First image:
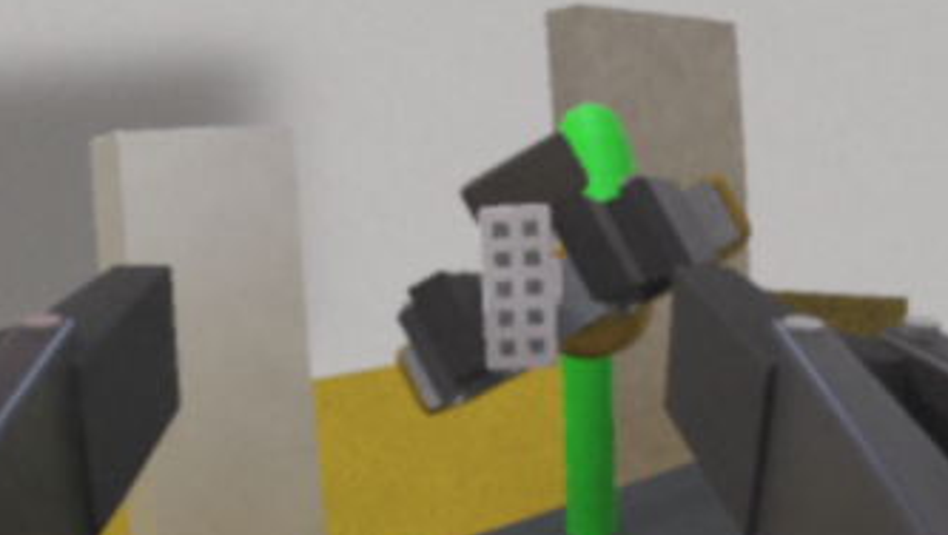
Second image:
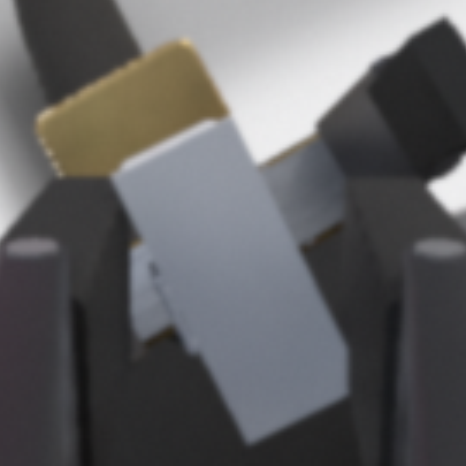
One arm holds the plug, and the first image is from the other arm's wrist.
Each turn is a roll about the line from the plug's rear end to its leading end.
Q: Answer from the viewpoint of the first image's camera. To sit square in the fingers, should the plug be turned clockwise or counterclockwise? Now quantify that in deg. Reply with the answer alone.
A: counterclockwise, 26°
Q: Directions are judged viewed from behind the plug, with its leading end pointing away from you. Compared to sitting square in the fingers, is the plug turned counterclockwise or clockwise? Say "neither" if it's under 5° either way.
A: counterclockwise
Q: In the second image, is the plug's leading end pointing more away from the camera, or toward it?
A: away
